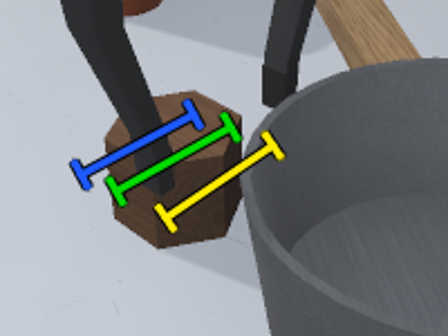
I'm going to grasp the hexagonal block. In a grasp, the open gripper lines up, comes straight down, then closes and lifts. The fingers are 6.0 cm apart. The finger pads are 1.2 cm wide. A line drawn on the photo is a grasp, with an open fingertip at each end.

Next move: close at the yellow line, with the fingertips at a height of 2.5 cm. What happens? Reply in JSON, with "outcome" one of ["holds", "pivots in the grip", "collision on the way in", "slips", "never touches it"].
{"outcome": "slips"}
